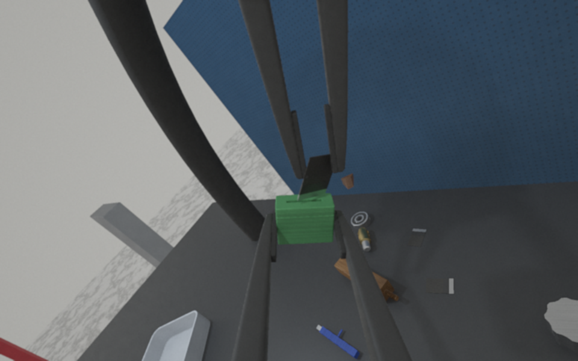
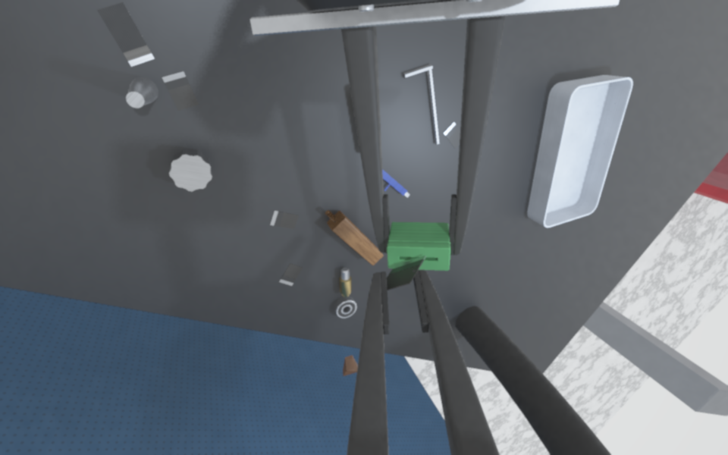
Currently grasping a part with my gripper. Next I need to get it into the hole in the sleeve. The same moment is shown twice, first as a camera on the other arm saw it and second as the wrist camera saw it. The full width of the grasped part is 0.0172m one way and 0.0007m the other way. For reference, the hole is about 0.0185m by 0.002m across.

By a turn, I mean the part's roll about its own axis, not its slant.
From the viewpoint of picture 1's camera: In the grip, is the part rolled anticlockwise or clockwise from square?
Anticlockwise

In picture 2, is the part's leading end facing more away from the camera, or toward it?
Away
